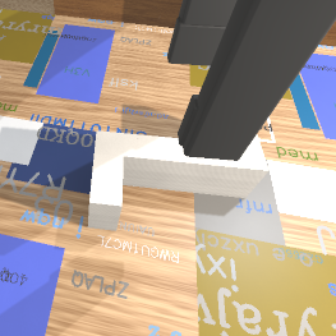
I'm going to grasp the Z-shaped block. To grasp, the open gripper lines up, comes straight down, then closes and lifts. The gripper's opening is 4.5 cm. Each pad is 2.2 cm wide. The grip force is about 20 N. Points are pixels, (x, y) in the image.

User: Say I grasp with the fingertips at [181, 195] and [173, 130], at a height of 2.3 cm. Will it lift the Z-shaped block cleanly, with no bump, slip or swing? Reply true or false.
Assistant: true
